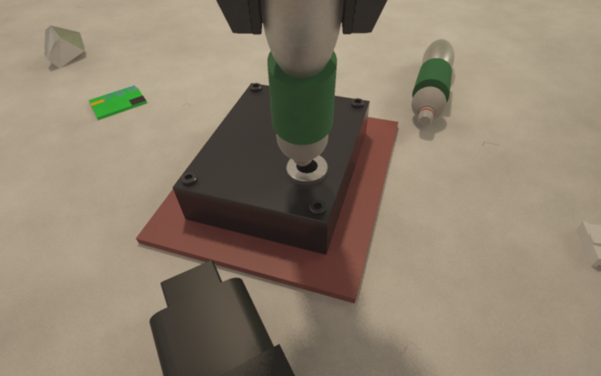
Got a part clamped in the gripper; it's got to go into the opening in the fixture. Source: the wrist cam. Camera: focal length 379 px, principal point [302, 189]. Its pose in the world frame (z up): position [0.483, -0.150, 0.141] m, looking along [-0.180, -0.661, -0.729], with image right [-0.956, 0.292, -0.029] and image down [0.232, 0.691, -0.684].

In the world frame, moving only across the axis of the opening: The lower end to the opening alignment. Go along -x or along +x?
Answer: -x

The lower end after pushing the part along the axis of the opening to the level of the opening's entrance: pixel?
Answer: [302, 170]

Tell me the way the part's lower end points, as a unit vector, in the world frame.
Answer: [-0.05, -0.27, -0.96]

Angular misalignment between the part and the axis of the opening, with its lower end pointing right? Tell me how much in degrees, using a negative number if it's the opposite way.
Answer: -1

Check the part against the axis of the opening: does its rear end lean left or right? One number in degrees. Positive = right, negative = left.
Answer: 1

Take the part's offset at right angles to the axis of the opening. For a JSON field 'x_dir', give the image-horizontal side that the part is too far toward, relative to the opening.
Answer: left

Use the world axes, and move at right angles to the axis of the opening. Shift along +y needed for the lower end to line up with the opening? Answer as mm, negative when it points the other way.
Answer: -2

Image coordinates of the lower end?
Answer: [302, 159]

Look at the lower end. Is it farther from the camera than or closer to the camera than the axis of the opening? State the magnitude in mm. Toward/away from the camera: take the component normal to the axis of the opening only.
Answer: 3 mm closer

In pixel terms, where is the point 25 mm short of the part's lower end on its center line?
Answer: [302, 122]

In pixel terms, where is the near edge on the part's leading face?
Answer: [302, 166]

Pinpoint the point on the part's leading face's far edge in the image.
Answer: [302, 153]

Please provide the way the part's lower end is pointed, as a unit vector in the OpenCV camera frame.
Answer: [0.00, 0.46, 0.89]

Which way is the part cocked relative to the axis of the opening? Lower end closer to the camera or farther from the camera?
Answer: farther

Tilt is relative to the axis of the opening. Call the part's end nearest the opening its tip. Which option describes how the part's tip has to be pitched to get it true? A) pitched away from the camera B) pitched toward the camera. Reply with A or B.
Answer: B

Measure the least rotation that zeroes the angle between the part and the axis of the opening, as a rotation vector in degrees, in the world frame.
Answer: [16, -3, 0]

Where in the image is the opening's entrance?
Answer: [307, 165]

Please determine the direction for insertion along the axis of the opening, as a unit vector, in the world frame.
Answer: [0.00, 0.00, -1.00]
